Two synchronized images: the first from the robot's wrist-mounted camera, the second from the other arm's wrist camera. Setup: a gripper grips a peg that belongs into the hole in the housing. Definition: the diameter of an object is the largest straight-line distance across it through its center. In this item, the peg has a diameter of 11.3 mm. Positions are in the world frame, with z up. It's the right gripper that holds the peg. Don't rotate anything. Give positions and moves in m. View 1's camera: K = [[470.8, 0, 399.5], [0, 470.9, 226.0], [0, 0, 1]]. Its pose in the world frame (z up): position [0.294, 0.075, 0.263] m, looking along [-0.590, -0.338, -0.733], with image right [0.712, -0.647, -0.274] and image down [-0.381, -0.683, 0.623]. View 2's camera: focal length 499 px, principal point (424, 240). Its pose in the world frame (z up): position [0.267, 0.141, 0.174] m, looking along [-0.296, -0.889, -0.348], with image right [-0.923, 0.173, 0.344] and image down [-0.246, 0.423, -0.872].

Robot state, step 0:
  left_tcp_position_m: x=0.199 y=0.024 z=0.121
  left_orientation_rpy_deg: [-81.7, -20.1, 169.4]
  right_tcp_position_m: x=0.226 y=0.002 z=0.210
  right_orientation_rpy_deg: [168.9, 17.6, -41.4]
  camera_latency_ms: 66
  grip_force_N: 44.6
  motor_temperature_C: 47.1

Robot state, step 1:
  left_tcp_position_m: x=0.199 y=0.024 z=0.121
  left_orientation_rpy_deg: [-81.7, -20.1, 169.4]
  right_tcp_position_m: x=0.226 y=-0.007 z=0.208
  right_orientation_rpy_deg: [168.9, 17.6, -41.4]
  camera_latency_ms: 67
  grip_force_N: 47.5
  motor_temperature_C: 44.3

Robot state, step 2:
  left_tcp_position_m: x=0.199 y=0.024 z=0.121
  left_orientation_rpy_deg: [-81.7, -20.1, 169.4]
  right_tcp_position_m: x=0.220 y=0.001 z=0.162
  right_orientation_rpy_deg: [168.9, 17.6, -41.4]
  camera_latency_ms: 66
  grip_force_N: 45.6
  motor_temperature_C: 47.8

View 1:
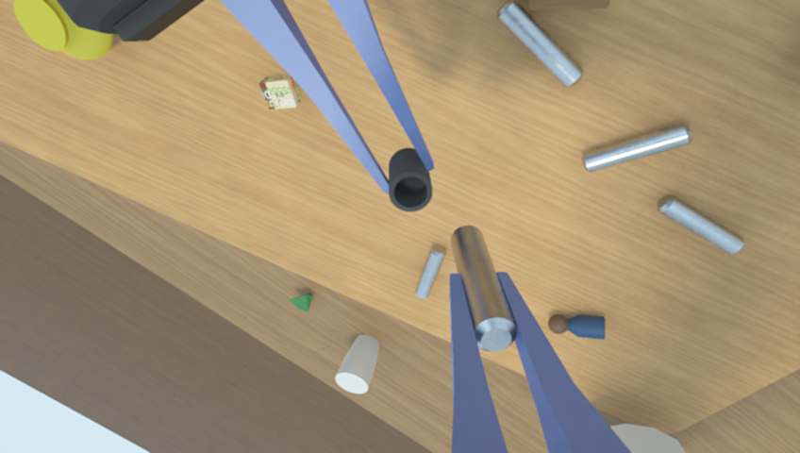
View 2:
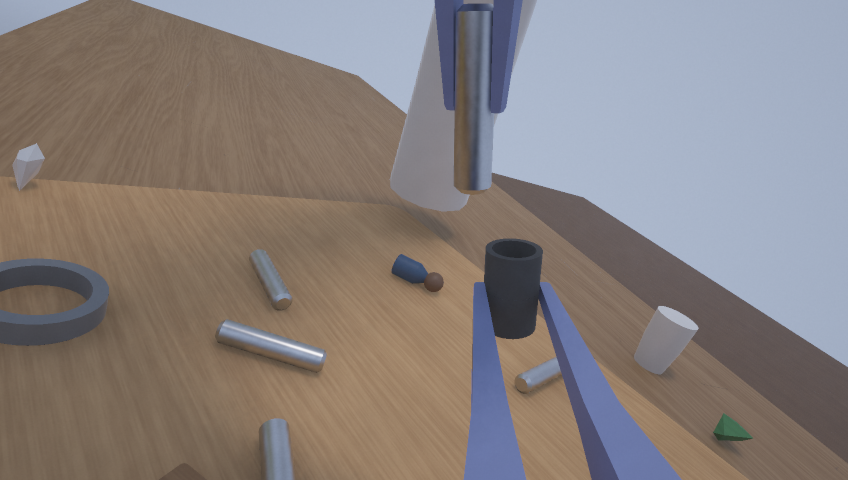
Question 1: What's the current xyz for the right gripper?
x=0.220 y=0.001 z=0.162
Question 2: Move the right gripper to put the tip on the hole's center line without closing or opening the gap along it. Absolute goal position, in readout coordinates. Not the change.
x=0.214 y=0.022 z=0.165
